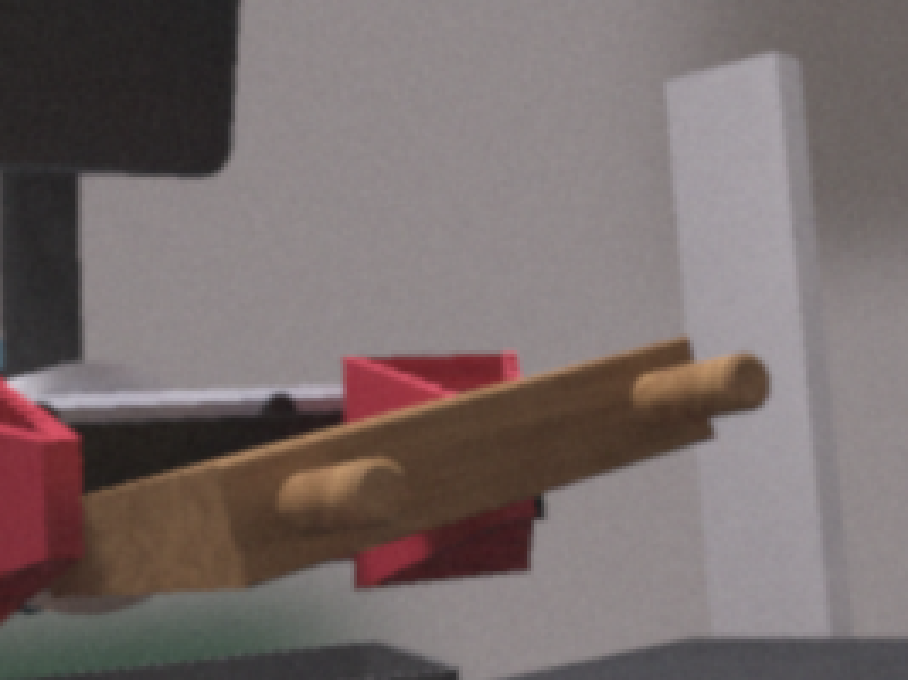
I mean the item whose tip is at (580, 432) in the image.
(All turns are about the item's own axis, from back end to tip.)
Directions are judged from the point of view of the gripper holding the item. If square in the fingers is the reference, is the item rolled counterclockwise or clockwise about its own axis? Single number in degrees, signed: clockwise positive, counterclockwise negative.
11.5

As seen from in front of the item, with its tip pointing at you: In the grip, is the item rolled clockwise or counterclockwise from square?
counterclockwise

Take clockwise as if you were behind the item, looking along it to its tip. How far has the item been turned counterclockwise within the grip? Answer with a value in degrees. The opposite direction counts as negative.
-11.5

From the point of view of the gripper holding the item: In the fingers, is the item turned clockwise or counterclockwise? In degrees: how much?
clockwise, 11.5 degrees
